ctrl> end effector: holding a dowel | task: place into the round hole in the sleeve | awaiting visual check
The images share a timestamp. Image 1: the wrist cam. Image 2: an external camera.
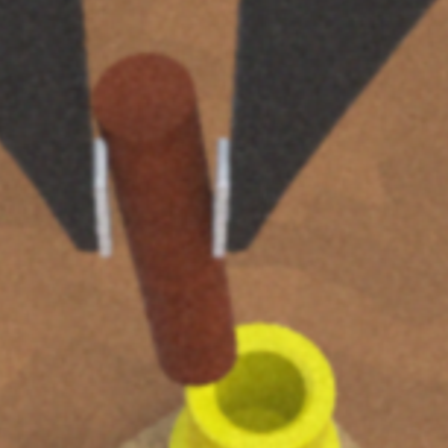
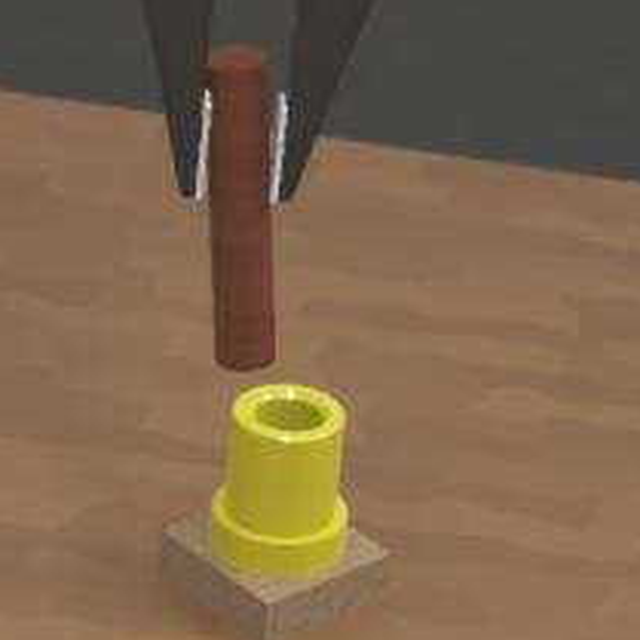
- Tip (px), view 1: (197, 350)
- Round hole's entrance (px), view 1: (260, 387)
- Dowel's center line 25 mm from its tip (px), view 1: (174, 241)
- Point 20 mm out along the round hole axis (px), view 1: (267, 305)
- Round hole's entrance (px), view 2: (288, 410)
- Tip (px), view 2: (245, 357)
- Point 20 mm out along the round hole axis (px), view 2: (299, 298)
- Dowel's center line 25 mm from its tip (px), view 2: (240, 214)
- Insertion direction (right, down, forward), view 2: [-0.09, 0.93, 0.35]
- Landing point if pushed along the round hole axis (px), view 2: (240, 408)
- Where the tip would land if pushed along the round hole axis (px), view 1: (196, 386)

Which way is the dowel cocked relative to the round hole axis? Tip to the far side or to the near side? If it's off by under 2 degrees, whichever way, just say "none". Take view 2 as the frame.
none

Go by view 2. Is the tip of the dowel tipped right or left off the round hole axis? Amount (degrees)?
6 degrees right

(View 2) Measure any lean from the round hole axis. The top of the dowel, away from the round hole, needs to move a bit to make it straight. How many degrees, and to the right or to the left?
6° to the right

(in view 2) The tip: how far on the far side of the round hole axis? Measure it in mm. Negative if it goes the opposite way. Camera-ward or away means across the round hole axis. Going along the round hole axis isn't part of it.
-0.8

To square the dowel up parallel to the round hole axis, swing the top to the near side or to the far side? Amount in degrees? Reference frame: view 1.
1 degree to the far side
